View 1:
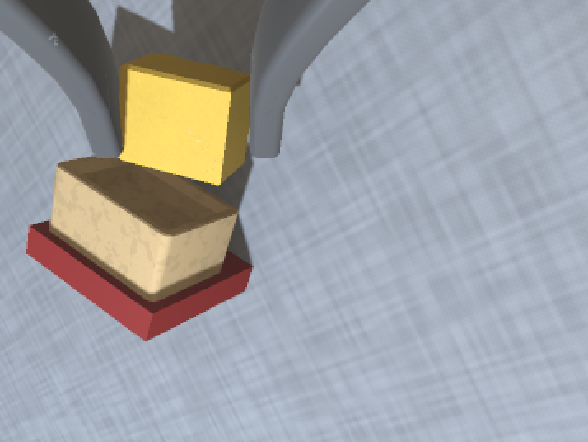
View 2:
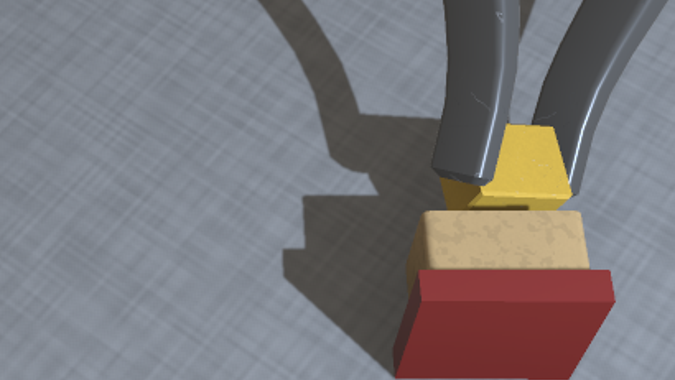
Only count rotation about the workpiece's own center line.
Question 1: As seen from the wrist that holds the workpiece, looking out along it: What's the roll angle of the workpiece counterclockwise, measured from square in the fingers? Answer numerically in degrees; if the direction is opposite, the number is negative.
-20
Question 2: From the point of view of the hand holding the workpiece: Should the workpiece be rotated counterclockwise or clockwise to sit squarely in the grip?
counterclockwise
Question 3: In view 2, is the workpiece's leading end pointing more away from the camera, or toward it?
toward
